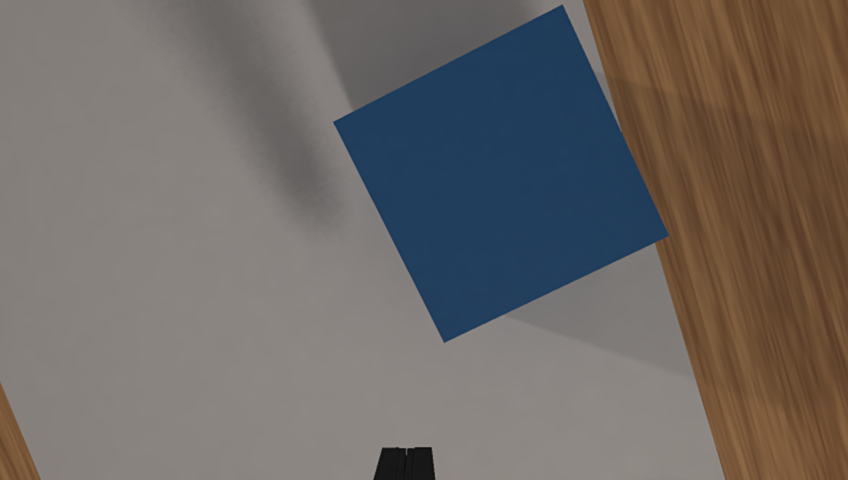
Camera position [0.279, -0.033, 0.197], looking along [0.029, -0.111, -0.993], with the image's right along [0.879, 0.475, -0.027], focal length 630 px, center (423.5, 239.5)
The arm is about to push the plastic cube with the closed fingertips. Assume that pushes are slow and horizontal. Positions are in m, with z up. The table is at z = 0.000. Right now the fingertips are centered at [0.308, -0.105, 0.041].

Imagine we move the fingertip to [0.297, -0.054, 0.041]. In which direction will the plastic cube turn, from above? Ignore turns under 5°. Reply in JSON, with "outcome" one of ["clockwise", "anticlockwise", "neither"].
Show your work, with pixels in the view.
The push goes from [407, 467] to [464, 278].
In the view, it goes mostly up.
The center of mass is at [491, 177]. Projected to the push's height, it's at [495, 178].
The push's line passes through the center of mass.
Pushing up, through the center of mass, slides it with almost no turn.
Answer: {"outcome": "neither"}
